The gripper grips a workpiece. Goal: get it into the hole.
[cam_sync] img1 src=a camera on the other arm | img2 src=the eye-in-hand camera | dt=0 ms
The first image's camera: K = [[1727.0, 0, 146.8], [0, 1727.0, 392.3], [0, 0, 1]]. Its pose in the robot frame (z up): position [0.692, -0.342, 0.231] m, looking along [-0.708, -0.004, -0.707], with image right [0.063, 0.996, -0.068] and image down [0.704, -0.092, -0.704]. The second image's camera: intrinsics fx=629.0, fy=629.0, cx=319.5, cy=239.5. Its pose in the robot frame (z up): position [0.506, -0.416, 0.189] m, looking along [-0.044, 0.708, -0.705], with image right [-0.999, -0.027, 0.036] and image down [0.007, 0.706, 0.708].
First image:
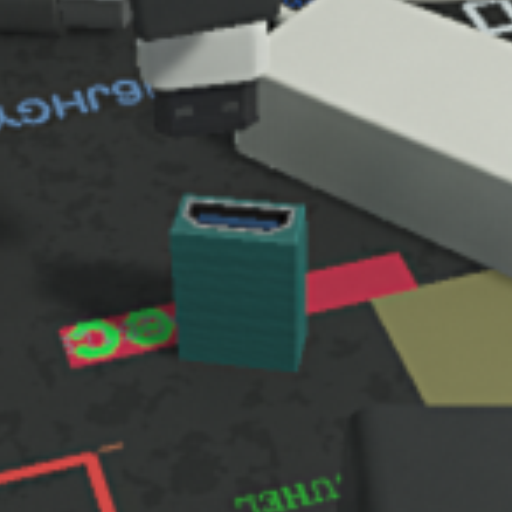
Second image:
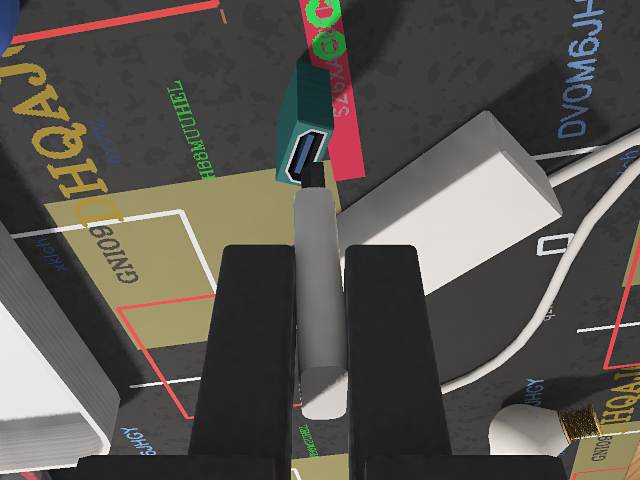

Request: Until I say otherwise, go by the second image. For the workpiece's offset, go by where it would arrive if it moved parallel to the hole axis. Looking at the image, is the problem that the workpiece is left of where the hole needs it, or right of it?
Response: It's right of it.

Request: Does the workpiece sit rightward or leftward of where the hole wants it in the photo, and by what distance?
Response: Rightward, 1 mm

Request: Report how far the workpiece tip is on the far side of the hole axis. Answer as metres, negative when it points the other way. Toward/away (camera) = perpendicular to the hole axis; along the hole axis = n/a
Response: -0.004

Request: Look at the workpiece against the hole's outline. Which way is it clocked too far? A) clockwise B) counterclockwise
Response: B

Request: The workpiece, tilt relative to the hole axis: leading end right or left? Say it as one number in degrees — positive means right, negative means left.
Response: -1

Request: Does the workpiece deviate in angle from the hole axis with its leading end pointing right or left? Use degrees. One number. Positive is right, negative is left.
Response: -1
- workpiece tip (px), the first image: [206, 125]
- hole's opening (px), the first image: [237, 216]
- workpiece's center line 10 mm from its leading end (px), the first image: [203, 63]
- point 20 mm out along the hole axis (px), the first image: [233, 99]
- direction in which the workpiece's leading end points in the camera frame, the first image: [0.07, 0.71, 0.70]
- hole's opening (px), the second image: [304, 156]
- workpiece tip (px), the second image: [312, 188]
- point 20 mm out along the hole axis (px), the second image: [305, 216]
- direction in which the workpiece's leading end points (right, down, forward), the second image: [-0.05, -0.71, 0.71]
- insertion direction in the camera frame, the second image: [-0.04, -0.71, 0.71]
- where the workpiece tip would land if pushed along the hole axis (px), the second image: [310, 143]
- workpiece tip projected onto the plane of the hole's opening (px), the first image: [211, 213]
